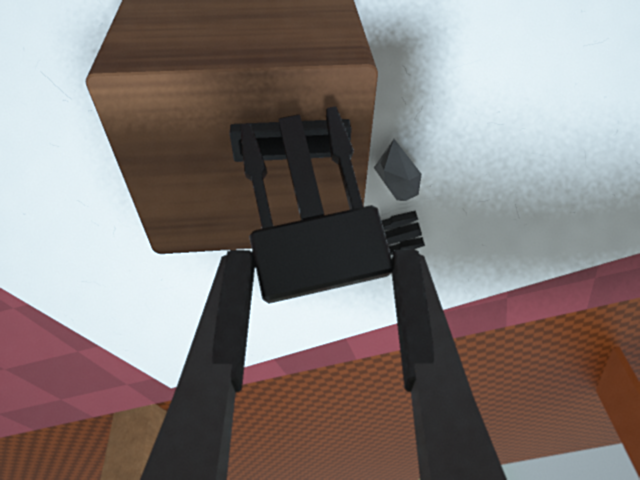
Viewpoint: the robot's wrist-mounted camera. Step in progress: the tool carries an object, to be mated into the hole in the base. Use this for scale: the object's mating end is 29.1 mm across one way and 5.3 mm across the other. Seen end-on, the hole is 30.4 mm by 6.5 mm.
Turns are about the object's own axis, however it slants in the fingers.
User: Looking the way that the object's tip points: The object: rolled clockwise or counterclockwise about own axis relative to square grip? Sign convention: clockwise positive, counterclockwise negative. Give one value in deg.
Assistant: 2
